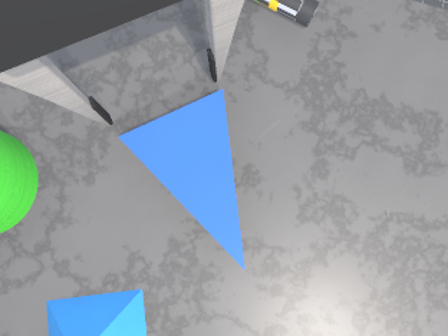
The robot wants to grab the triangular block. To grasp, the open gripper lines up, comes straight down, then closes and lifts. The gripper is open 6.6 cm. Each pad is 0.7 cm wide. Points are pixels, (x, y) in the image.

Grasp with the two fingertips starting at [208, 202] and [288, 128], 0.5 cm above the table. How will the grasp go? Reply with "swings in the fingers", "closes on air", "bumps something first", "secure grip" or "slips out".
bumps something first
